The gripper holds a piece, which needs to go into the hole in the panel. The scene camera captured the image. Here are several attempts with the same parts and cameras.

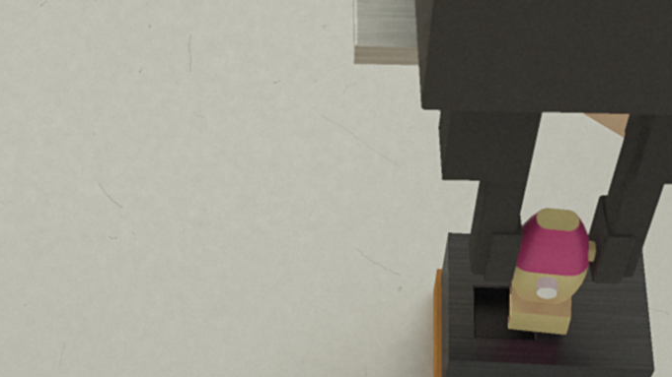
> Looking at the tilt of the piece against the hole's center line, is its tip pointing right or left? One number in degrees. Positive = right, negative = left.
2

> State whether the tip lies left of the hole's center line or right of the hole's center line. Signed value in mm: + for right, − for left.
8.4

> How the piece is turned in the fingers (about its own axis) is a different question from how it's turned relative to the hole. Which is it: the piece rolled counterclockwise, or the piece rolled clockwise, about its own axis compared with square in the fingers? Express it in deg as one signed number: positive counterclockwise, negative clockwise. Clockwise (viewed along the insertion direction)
-7

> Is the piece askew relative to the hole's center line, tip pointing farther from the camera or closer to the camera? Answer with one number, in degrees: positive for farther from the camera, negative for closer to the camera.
1

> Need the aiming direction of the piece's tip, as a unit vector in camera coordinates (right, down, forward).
[0.01, 0.54, 0.84]

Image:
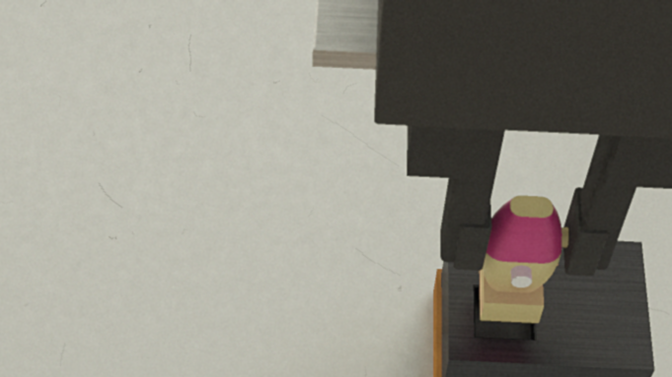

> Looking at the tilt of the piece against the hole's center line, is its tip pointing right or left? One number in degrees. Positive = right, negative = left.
0

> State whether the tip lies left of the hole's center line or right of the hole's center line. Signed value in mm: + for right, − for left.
0.0

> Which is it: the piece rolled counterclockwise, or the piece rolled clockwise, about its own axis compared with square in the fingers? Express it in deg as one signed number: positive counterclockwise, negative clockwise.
0

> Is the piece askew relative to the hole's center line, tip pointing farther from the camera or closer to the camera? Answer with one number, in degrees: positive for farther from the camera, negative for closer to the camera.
0

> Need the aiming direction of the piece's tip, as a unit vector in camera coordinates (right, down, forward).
[-0.02, 0.54, 0.84]

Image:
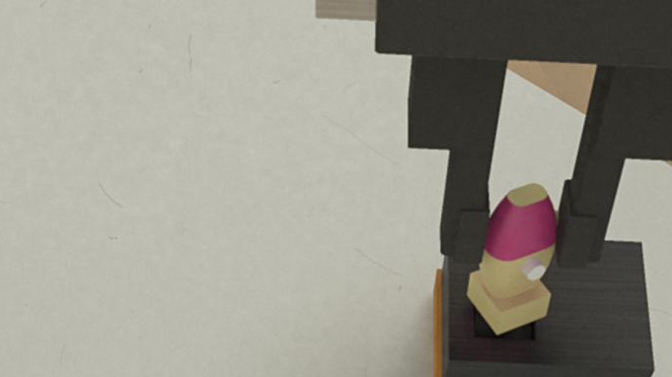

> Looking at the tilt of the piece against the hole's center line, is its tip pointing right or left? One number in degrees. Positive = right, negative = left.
2

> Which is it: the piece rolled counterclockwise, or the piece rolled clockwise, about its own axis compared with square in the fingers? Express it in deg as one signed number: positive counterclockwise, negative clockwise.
29

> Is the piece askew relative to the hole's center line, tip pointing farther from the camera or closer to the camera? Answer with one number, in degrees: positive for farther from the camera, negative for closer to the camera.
-10

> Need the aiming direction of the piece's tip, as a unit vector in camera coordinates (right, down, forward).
[-0.03, 0.68, 0.73]

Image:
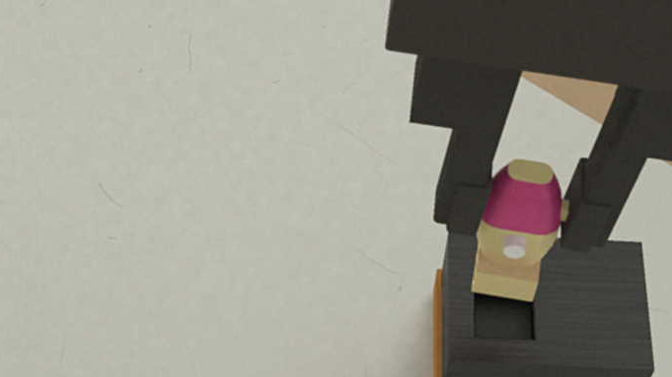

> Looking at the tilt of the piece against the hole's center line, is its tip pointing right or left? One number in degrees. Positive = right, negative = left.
0

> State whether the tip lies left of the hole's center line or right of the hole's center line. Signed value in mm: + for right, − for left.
-2.5

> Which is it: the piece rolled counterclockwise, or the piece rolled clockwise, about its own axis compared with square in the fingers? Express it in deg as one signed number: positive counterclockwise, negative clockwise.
-4

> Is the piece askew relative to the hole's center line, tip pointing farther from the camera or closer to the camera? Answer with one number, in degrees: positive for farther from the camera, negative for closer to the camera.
-1

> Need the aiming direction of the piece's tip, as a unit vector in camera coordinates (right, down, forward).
[-0.03, 0.55, 0.83]

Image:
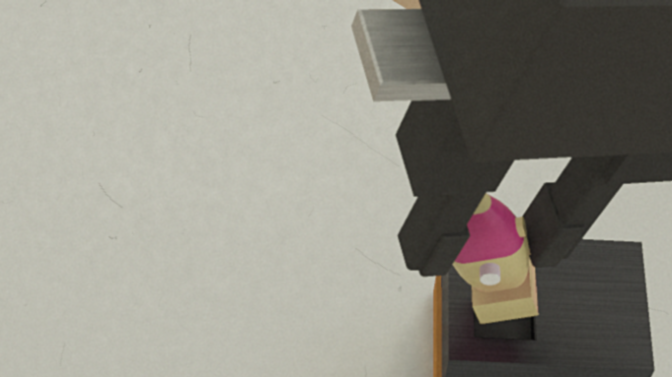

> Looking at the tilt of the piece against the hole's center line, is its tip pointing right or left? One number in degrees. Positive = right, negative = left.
20

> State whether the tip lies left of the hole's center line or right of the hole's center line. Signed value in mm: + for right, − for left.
-0.1

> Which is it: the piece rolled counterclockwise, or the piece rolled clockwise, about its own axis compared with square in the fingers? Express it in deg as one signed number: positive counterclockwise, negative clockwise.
-18

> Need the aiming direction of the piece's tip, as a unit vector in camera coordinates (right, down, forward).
[0.32, 0.55, 0.78]

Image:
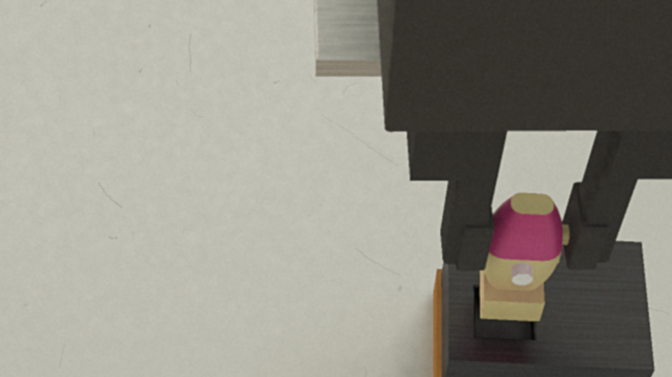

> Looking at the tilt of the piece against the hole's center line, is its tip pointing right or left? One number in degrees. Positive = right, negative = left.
0

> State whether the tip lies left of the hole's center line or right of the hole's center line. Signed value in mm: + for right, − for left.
0.0

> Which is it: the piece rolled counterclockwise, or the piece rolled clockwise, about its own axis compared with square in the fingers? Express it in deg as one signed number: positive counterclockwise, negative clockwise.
-4

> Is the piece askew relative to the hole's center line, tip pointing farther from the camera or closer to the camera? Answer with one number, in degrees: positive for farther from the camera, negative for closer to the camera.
0

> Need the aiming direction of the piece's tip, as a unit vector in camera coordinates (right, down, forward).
[-0.02, 0.55, 0.84]

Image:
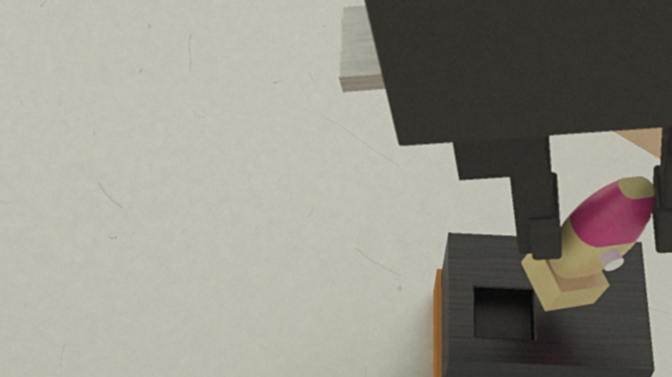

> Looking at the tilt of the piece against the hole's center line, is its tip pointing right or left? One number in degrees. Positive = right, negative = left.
-16

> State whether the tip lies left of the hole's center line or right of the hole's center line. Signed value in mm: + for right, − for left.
11.1

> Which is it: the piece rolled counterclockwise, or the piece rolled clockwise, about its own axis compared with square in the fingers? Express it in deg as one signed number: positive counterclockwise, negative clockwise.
25

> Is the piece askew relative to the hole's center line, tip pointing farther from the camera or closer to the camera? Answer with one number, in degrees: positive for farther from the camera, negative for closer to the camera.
-9

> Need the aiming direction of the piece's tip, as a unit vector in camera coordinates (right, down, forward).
[-0.33, 0.56, 0.76]

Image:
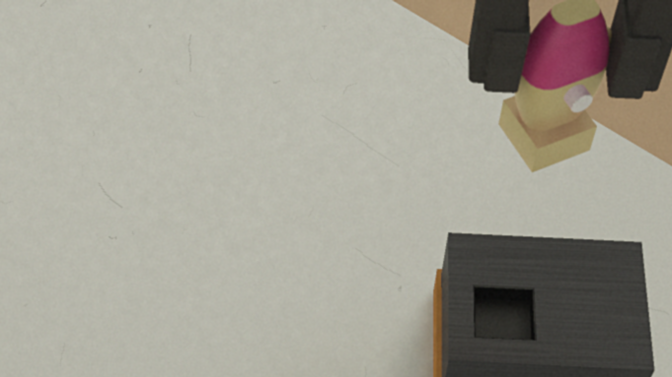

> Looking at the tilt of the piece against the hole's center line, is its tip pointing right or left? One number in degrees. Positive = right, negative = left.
0

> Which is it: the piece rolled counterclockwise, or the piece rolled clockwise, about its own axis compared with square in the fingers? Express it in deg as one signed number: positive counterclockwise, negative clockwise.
28

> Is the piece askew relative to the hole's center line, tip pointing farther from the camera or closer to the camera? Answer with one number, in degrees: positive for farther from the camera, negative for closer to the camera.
0

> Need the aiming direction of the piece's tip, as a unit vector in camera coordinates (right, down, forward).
[-0.02, 0.54, 0.84]
